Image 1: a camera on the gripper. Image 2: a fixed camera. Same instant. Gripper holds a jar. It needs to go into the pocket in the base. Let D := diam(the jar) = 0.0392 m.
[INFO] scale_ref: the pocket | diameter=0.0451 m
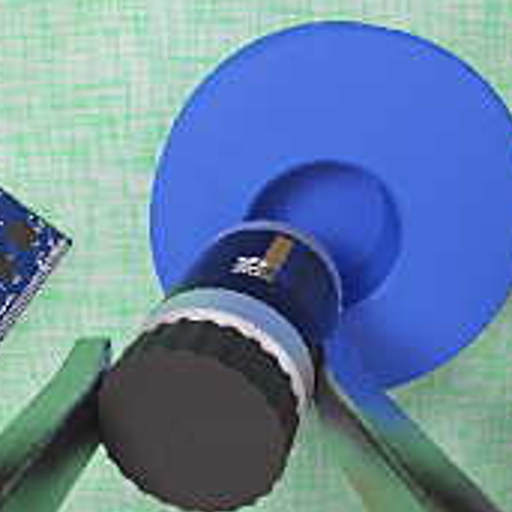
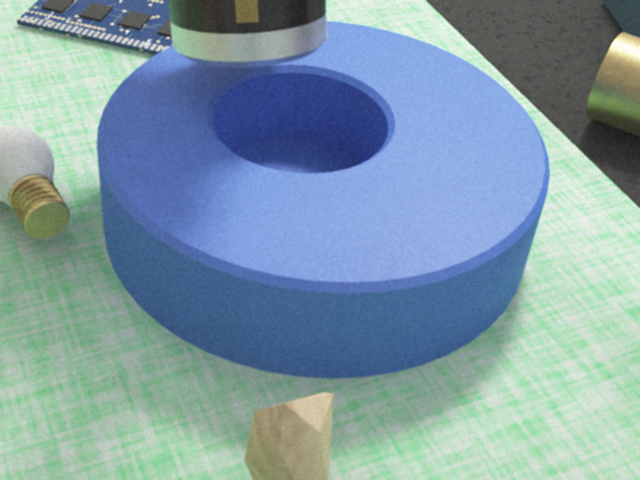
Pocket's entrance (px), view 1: (324, 242)
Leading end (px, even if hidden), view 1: (270, 287)
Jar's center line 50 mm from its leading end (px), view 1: (216, 384)
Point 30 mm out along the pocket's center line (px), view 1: (342, 285)
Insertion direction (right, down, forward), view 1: [-0.04, -0.30, 0.95]
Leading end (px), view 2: (250, 47)
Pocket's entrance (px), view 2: (301, 115)
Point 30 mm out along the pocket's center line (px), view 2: (310, 9)
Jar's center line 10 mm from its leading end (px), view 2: (248, 8)
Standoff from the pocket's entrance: 12 mm
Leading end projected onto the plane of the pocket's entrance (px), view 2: (249, 86)
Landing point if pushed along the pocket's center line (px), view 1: (267, 270)
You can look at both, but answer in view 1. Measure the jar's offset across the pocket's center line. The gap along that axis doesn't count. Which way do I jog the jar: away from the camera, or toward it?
toward
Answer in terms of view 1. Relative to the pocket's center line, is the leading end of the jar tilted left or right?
Right
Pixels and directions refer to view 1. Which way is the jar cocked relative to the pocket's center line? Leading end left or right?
Right
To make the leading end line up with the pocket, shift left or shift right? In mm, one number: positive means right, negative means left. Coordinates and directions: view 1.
18
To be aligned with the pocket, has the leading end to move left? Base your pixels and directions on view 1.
No
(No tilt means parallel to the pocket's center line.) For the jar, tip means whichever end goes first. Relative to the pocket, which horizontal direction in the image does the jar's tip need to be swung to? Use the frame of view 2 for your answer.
Left
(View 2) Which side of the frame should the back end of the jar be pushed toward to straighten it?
Right
